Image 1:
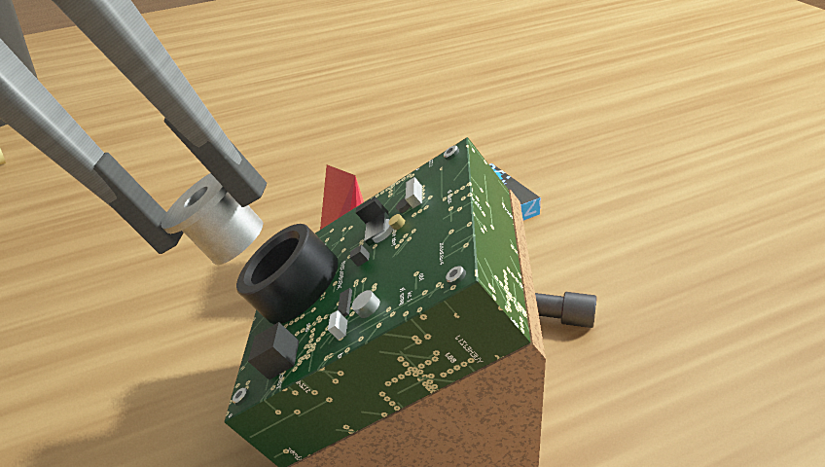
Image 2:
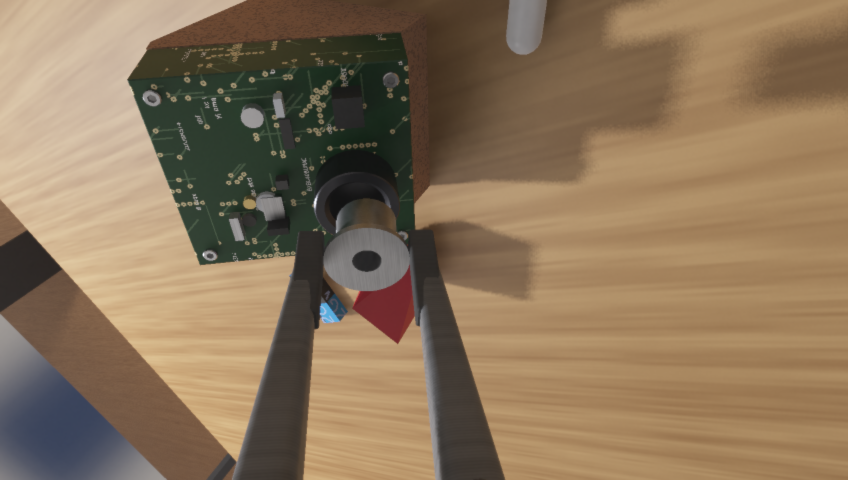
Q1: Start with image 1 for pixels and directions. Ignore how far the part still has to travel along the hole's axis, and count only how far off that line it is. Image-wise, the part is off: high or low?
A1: Low

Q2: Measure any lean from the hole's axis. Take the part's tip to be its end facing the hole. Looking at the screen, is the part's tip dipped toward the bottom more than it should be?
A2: Yes
